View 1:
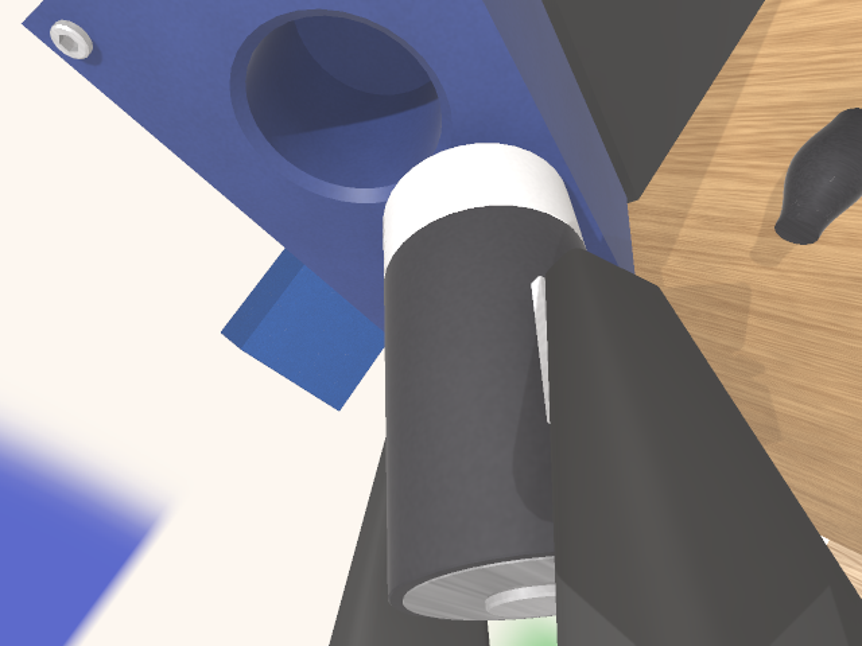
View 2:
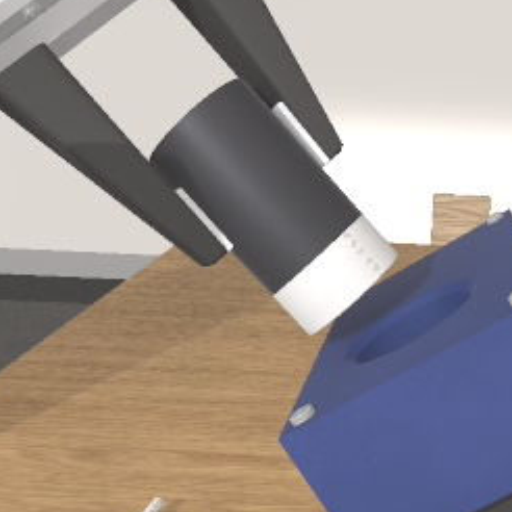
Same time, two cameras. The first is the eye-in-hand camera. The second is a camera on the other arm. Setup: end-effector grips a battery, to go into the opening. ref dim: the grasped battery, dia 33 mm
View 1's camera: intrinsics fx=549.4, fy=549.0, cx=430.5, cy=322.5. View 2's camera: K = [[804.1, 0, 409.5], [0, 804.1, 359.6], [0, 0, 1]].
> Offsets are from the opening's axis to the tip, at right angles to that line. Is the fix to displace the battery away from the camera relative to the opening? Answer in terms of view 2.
No

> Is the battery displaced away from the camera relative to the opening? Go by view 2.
Yes

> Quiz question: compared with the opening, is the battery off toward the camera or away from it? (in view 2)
Away from it

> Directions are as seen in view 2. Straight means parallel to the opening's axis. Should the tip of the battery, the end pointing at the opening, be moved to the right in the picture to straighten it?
No

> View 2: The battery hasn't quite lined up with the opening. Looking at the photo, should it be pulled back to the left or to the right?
It should be pulled back to the right.

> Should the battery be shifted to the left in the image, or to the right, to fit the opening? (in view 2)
It should be shifted to the right.

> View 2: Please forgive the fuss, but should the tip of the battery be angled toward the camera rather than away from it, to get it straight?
No

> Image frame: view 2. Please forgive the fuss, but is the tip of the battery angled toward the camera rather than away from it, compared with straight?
Yes
